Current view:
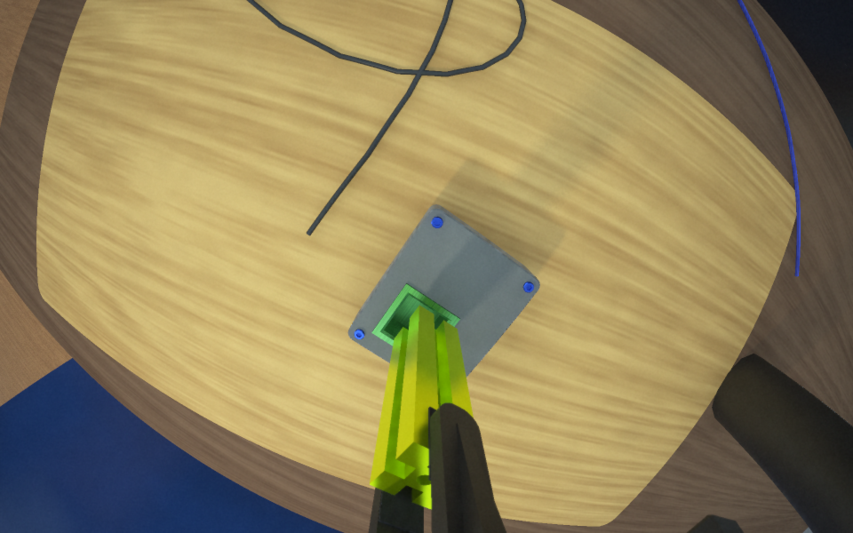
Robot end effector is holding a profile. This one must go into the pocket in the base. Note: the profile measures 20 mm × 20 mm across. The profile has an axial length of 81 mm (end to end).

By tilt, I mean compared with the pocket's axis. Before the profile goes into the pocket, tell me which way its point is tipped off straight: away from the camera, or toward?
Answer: Toward

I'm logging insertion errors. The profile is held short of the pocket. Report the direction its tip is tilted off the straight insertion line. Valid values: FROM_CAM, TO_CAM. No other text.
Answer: TO_CAM

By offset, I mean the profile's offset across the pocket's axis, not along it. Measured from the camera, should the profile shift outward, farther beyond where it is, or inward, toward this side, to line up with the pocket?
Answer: Outward

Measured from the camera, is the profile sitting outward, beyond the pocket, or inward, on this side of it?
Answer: Inward

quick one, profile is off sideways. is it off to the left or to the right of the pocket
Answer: to the right

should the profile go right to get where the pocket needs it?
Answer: no
